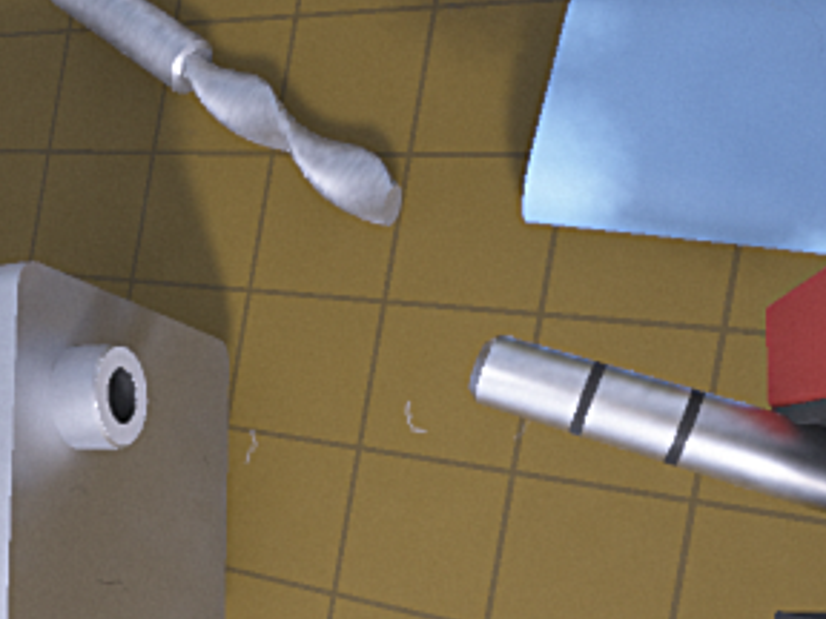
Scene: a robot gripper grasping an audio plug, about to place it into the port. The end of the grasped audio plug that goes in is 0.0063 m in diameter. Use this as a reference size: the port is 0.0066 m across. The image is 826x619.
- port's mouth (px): (122, 395)
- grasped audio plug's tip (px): (478, 366)
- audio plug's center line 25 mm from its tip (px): (793, 460)
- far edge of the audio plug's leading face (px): (482, 366)
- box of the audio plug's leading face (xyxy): [469, 341, 487, 389]
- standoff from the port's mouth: 40.5 mm
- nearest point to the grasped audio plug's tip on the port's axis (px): (488, 379)
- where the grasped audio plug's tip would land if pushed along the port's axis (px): (92, 385)
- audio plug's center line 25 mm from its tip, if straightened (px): (816, 348)
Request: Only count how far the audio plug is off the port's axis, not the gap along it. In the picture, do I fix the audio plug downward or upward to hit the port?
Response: Fix it downward in the picture.
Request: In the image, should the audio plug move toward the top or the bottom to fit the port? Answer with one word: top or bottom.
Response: bottom
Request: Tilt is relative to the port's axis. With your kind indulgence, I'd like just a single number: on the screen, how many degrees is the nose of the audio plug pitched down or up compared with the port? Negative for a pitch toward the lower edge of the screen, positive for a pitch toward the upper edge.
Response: +20.0°
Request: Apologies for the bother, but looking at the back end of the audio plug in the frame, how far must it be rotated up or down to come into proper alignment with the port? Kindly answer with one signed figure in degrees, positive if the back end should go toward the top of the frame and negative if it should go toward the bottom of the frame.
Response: +20.0°
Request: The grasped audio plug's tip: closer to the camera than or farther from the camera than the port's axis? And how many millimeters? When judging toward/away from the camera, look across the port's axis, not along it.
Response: closer, 6.1 mm
